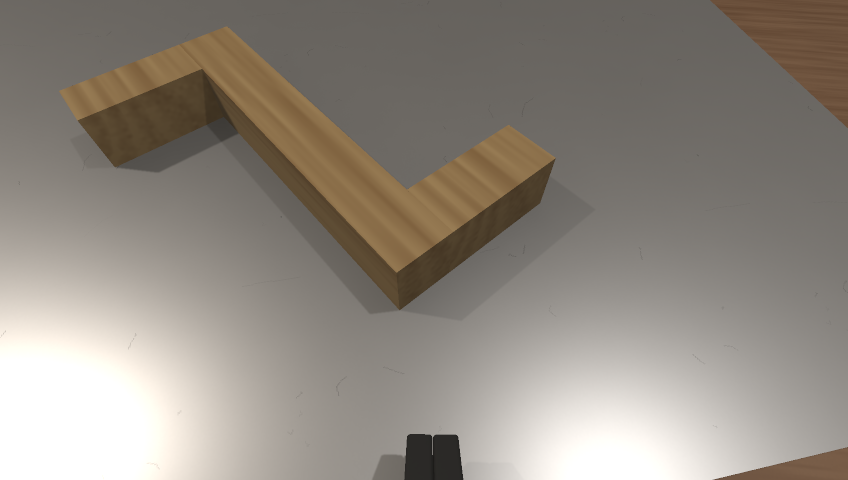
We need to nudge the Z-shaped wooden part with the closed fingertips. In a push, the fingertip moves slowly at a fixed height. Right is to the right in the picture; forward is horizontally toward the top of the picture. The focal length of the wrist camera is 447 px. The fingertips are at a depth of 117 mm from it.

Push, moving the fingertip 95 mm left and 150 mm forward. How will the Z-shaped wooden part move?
It slides along with almost no turn.
